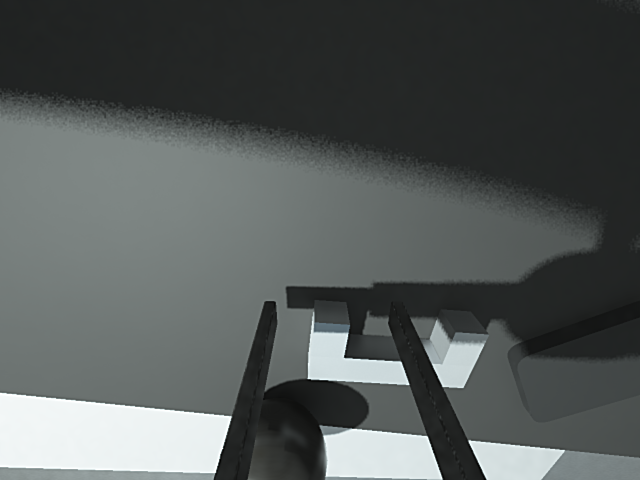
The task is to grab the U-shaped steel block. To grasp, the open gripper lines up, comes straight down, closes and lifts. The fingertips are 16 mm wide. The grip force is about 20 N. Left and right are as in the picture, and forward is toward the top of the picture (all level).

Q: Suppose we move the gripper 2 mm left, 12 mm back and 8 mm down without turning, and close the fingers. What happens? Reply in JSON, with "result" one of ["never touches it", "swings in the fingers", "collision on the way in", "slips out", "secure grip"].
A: {"result": "secure grip"}

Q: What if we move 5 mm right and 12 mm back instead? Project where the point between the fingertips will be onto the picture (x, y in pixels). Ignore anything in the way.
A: [341, 327]

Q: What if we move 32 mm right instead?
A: [391, 310]
